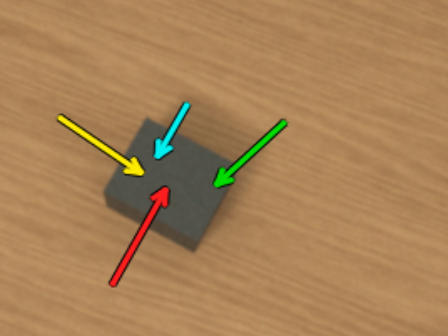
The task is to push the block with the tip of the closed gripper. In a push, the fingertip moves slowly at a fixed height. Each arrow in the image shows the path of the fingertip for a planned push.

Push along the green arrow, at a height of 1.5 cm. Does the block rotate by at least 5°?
Yes.
